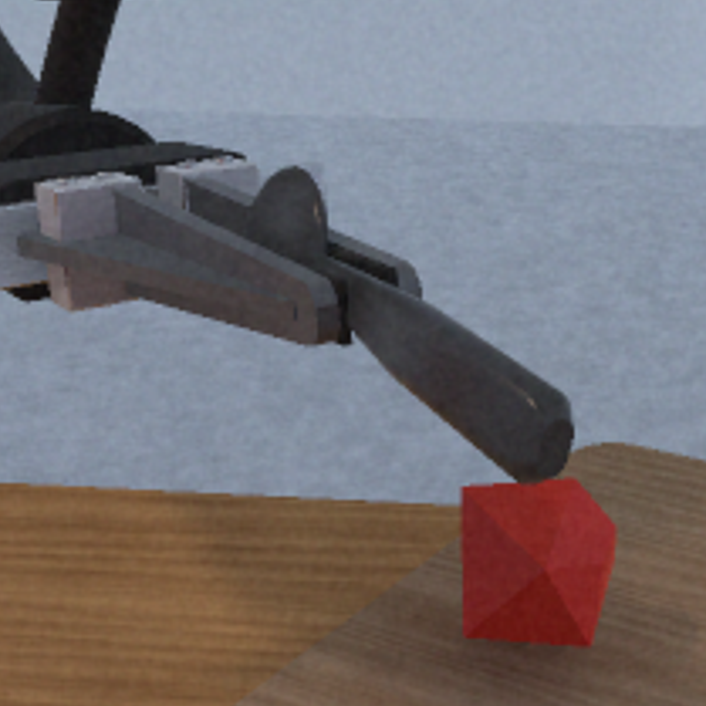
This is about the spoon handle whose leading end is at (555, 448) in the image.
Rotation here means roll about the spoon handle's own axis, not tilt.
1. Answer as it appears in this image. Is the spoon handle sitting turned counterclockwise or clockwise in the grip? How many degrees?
Clockwise, 20°
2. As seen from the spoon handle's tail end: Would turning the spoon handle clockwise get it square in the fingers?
Yes
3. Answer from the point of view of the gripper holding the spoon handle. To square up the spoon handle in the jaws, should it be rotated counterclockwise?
No
